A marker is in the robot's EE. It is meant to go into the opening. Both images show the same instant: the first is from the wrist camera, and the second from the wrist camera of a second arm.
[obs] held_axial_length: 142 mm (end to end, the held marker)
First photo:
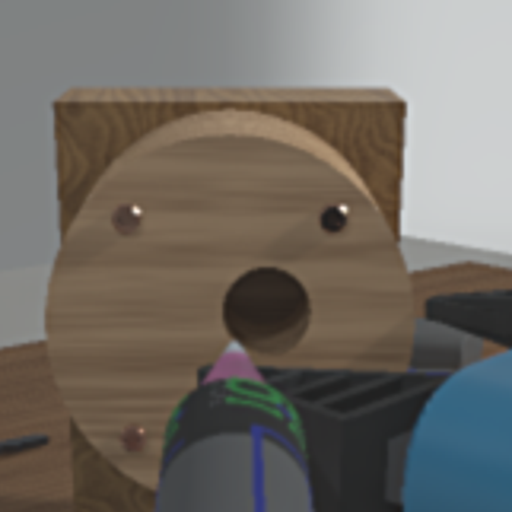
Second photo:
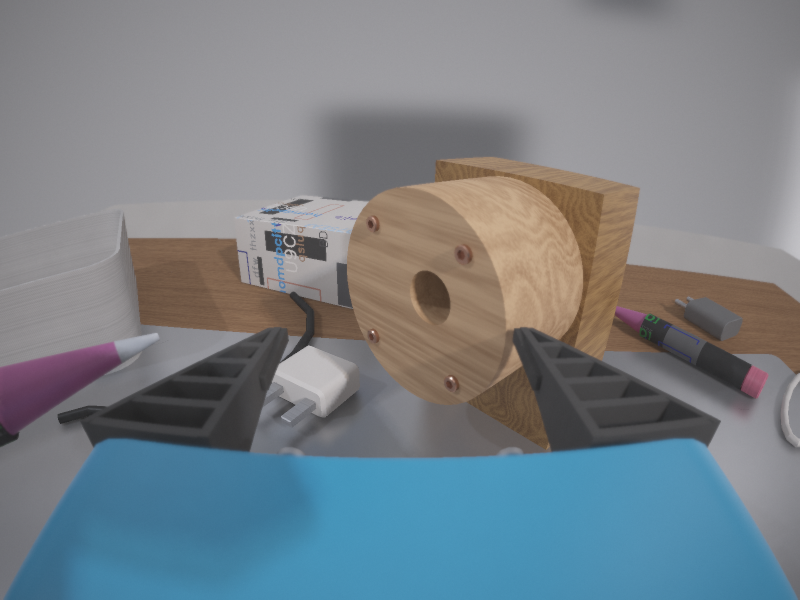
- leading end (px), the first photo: (234, 347)
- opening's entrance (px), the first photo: (266, 312)
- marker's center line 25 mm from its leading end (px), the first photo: (234, 400)
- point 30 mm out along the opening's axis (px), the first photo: (269, 346)
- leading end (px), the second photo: (158, 336)
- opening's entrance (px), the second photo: (429, 298)
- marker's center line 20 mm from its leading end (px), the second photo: (83, 366)
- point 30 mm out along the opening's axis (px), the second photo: (355, 326)
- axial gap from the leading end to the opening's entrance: 83.3 mm
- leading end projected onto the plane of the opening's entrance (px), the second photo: (416, 256)
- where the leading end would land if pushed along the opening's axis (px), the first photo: (233, 250)

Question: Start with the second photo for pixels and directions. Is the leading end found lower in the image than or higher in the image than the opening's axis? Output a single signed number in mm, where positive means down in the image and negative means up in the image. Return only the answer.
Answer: -14.3

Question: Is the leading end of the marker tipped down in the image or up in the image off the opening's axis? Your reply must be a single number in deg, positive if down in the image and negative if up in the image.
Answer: -3

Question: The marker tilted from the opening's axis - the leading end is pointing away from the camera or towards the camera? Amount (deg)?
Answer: 2° towards

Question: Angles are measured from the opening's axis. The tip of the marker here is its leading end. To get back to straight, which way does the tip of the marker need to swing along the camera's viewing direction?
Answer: Away from the camera

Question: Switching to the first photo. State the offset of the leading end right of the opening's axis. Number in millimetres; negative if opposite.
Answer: -6.9

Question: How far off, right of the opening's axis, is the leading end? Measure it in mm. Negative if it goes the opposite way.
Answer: -6.9
